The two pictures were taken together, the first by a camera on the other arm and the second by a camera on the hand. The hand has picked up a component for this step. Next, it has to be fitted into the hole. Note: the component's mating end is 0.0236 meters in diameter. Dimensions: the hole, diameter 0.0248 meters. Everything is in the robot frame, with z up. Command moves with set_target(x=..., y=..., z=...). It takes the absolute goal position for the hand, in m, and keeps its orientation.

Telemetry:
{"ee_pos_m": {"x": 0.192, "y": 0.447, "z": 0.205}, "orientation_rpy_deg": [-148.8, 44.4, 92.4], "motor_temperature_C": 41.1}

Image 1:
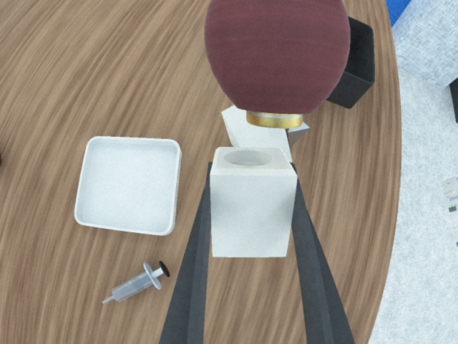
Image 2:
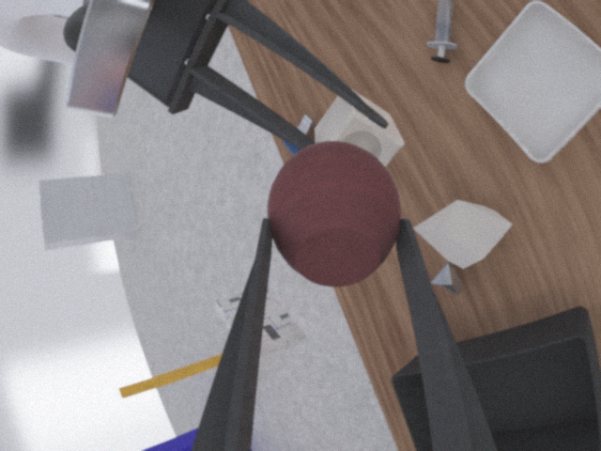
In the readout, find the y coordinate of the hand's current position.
0.447 m
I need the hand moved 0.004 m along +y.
set_target(x=0.192, y=0.451, z=0.205)
